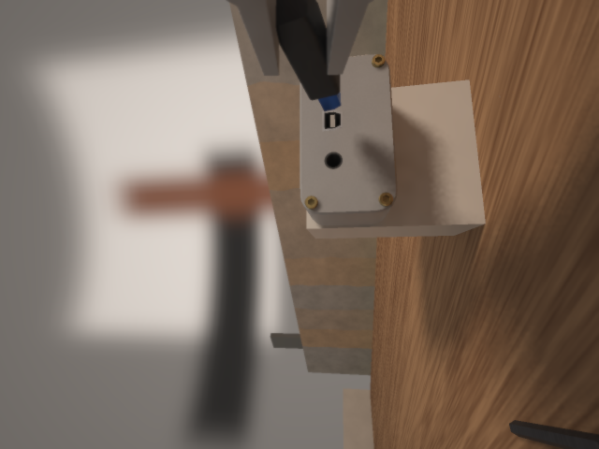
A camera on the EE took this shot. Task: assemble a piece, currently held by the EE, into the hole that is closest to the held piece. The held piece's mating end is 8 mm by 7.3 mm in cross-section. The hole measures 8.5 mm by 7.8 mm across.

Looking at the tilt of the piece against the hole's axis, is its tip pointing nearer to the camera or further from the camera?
nearer
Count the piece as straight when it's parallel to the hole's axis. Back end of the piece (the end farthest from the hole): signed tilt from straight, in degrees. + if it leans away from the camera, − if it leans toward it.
4°
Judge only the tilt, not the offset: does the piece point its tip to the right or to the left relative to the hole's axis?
right
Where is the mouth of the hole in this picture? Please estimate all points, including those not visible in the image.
(332, 120)
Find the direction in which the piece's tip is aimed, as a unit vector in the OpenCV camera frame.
[0.36, 0.21, 0.91]
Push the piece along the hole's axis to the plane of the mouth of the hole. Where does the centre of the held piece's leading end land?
(334, 121)
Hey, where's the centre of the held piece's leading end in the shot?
(332, 101)
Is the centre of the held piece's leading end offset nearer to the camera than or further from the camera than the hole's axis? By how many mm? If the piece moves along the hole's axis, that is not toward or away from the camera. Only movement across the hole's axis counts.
1 mm nearer
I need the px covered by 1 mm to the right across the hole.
2.1
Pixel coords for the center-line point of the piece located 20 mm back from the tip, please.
(318, 69)
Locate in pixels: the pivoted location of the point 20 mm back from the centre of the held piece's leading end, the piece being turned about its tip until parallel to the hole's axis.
(329, 70)
